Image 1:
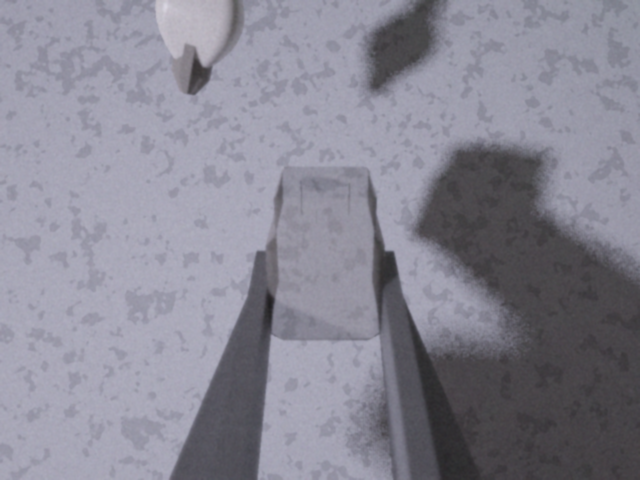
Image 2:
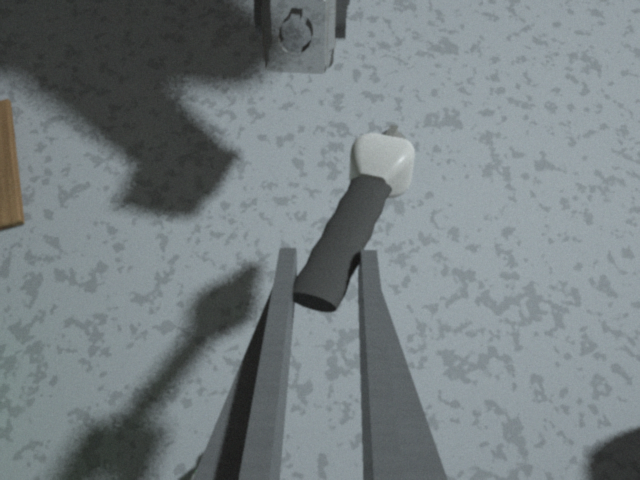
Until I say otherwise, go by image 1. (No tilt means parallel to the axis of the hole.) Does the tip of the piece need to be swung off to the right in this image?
Yes.
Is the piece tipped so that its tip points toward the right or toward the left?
Its tip points toward the left.
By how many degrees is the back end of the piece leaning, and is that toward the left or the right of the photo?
17°, toward the right.
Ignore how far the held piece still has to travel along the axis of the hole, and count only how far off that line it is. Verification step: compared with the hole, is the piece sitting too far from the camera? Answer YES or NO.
YES
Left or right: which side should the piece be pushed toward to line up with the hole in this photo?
right
